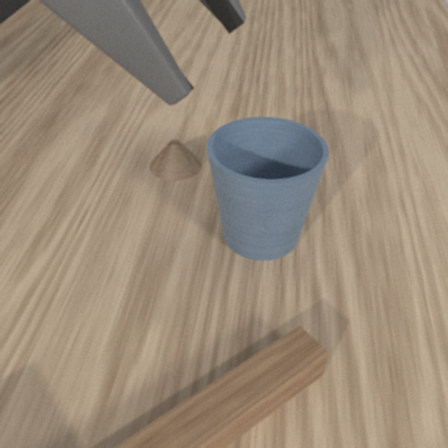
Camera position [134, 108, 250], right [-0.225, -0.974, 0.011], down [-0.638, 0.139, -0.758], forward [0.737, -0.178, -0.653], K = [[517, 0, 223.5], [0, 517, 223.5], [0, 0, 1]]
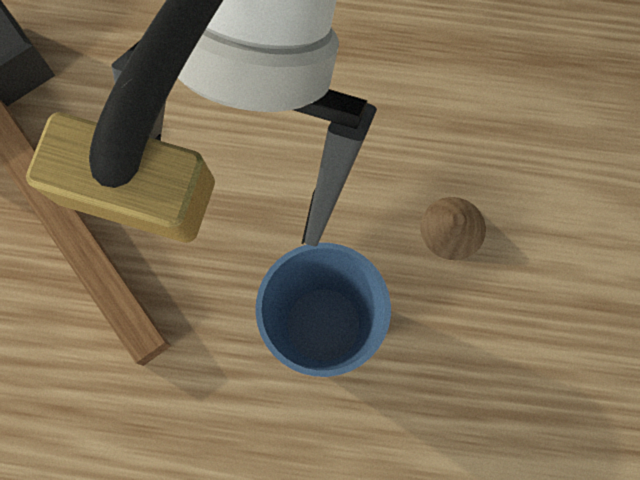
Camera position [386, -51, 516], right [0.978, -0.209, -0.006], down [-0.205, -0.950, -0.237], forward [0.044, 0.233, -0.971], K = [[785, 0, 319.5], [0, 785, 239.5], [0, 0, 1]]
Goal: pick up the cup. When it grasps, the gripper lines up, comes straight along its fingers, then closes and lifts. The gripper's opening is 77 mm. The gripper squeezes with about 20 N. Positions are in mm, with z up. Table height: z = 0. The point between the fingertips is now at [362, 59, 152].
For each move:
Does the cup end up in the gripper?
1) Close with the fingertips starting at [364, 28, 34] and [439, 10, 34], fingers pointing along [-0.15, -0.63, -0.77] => Yes.
